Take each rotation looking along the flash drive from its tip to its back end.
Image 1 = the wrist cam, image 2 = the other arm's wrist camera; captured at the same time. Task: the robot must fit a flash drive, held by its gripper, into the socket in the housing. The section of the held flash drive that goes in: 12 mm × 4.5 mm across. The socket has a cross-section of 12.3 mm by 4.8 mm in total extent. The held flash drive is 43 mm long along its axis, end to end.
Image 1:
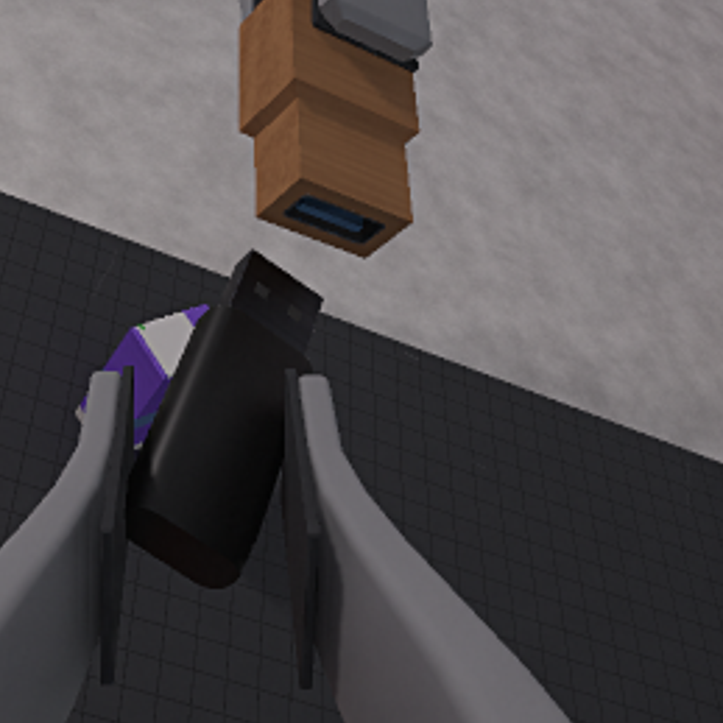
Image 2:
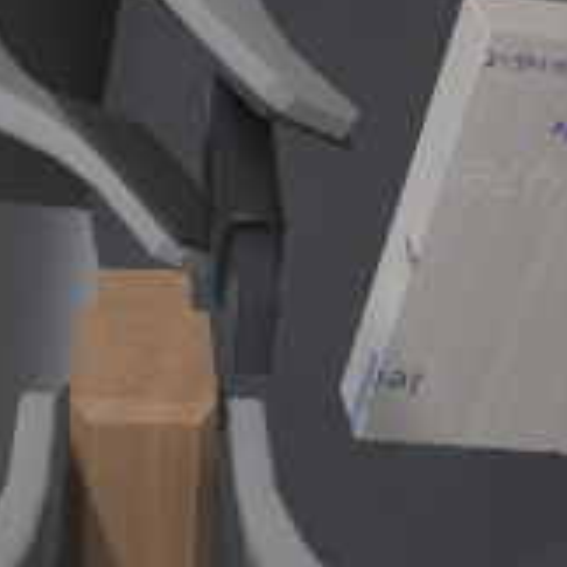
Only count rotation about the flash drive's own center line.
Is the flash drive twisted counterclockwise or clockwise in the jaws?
counterclockwise

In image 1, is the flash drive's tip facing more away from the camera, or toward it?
away
